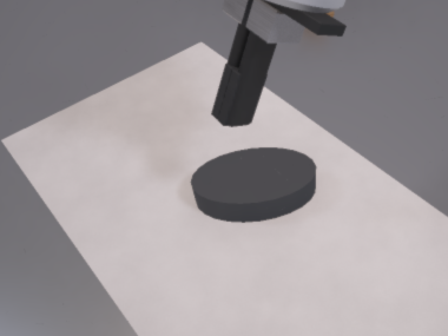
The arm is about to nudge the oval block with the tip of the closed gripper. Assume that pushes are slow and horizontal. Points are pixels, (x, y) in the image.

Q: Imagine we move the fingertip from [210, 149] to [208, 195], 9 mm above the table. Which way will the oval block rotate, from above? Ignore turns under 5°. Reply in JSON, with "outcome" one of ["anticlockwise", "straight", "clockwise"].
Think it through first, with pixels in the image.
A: In the image, it goes mostly down.
The center of mass is at [255, 183].
The push's line passes left of the center of mass.
Pushing down, left of the center of mass, turns it counterclockwise.
Answer: {"outcome": "anticlockwise"}
